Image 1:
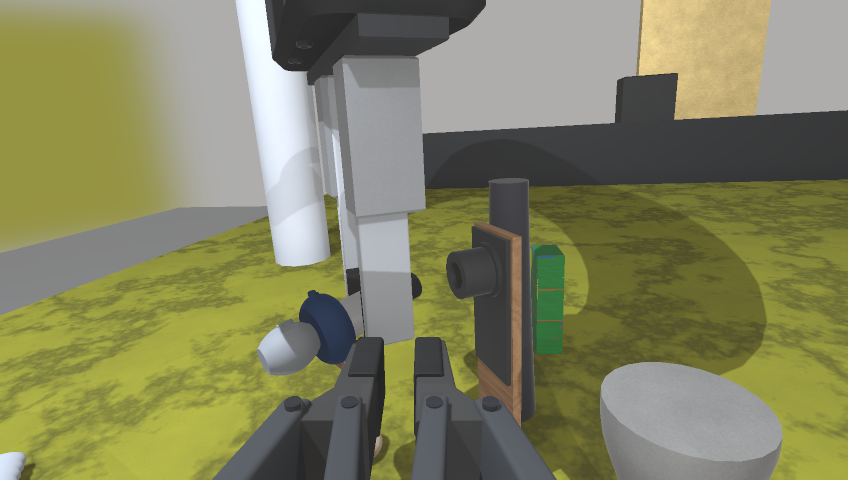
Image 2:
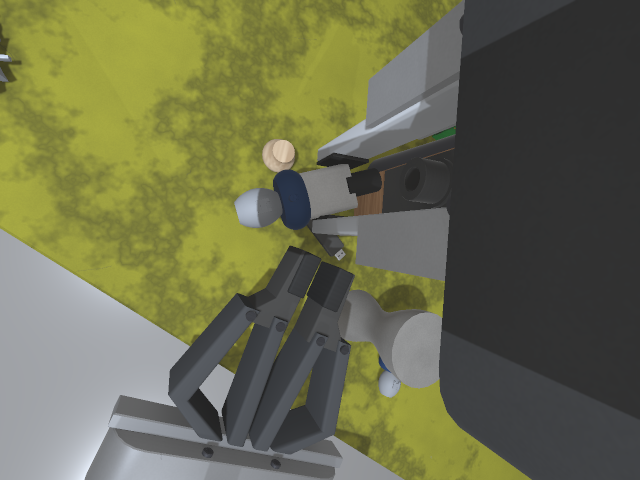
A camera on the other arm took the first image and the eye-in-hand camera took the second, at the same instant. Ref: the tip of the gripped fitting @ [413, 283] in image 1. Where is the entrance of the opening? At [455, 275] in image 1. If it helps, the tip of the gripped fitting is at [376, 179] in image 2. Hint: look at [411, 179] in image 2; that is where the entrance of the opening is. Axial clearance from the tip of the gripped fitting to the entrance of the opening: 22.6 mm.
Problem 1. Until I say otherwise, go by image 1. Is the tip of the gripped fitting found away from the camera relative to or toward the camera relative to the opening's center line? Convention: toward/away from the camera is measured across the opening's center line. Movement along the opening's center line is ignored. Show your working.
Image 1: leading end at [413, 283], opening at [455, 275]
Image 2: leading end at [376, 179], opening at [411, 179]
Let g be the gap along the axis, d the offset away from image 1's camera, and s the offset downward in image 1
s ≈ 0.2 mm
In image 1 it looks 19.4 mm out along the axis: 0.92 g + 0.39 d = 19.4
In image 2 it looks 3.2 mm across the axis (down is positive): -0.81 d + 0.59 s = 3.2
Solving: g = 22.7 mm, d = -3.8 mm
Final answer: Toward
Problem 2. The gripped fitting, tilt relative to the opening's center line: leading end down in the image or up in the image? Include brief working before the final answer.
Leading end at [413, 283]
50 mm back along its center line: [316, 334]
If it were straight, that would be at [301, 305]
The difference has a component of 30.1 px down in the image
At about 2.5 px/mm, that's 30.1 / 2.5 = 12.0 mm
Its back end leans asin(12.0 / 50) = 14° that way, so its leading end points up in the image
Final answer: Up
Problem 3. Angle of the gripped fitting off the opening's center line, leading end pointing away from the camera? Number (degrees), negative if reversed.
15
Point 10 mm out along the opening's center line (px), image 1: [436, 279]
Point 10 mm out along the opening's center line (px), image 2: [396, 176]
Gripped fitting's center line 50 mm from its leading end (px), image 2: [281, 202]
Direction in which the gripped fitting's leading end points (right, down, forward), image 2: [0.94, -0.26, 0.23]
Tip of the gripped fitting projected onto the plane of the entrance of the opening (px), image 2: [412, 185]
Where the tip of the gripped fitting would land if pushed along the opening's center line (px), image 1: [458, 275]
